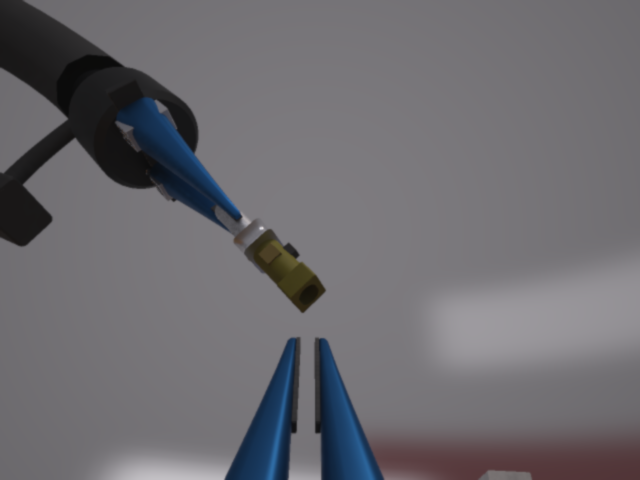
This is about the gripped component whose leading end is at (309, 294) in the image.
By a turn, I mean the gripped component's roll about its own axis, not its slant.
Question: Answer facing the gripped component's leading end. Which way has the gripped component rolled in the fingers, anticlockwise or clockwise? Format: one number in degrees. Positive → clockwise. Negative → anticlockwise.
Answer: -11
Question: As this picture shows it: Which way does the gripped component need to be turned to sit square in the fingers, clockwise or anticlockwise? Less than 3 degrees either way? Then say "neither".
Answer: clockwise
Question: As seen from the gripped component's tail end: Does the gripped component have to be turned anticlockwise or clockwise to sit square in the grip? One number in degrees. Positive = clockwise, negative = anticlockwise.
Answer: -11
